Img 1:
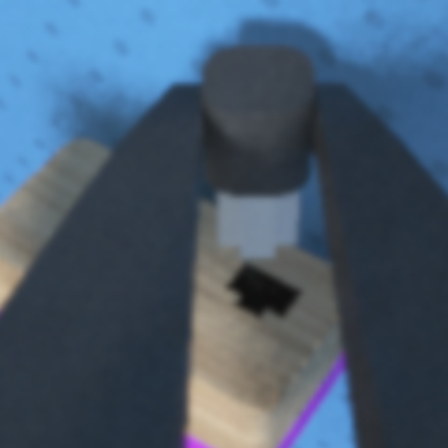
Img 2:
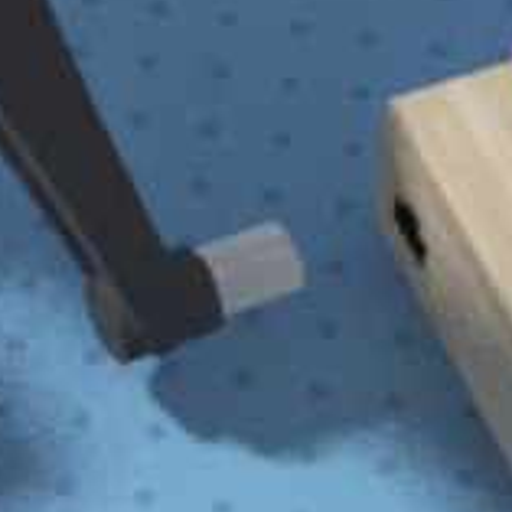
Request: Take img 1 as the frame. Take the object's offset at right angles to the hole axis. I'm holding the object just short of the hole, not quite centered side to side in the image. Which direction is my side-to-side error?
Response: Leftward.

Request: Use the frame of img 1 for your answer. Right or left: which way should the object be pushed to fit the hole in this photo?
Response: It should be pushed to the right.

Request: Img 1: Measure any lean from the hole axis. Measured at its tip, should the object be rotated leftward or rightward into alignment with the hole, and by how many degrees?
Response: Leftward, 2°

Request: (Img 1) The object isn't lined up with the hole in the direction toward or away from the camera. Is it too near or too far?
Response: Too near

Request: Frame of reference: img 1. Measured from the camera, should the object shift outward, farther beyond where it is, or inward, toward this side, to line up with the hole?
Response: Outward

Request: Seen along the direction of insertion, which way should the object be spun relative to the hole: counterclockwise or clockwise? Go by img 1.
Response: It should be spun clockwise.

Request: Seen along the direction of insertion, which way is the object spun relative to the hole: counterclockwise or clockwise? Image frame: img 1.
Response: It's spun counterclockwise.

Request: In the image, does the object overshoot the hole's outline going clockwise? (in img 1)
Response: No.
